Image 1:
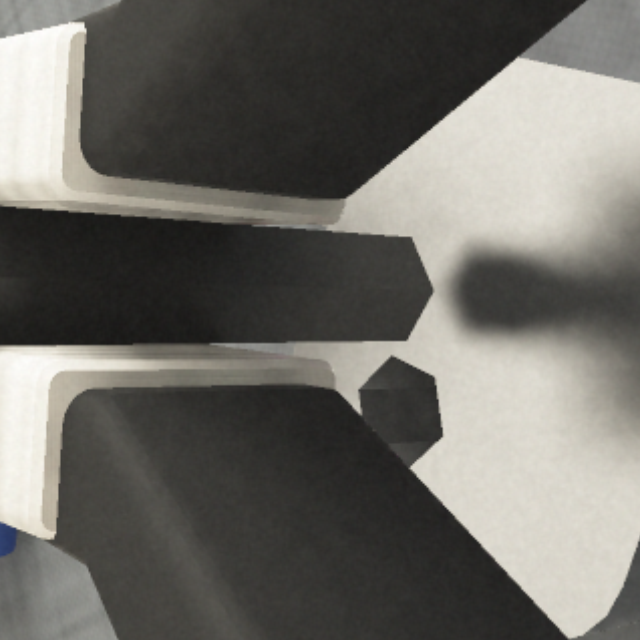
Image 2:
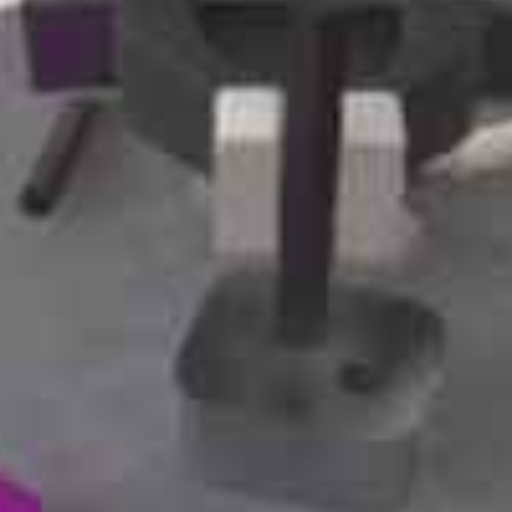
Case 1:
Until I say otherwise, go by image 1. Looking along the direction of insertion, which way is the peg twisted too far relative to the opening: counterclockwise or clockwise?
counterclockwise

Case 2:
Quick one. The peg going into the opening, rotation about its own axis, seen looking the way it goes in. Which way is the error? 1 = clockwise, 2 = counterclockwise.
2

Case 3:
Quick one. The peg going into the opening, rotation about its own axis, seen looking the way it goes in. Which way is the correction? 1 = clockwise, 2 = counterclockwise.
1

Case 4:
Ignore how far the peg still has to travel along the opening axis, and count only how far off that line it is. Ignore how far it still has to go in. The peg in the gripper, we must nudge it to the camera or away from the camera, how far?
Away from the camera, 4.5 mm.

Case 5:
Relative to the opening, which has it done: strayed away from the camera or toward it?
toward

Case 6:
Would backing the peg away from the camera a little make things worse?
No

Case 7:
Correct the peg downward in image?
Yes

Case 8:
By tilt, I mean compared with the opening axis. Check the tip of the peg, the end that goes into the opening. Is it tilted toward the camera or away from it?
Away from it

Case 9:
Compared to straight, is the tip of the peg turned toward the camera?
No

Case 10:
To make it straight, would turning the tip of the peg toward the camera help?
Yes
